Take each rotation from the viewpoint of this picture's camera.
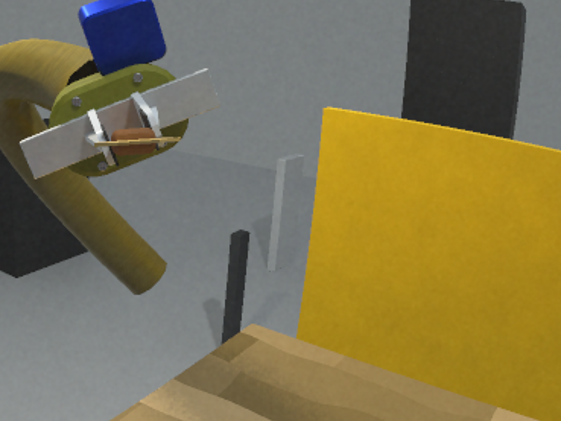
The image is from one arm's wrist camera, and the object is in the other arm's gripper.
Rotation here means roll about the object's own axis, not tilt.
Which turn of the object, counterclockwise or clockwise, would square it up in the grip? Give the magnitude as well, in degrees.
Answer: 18° counterclockwise
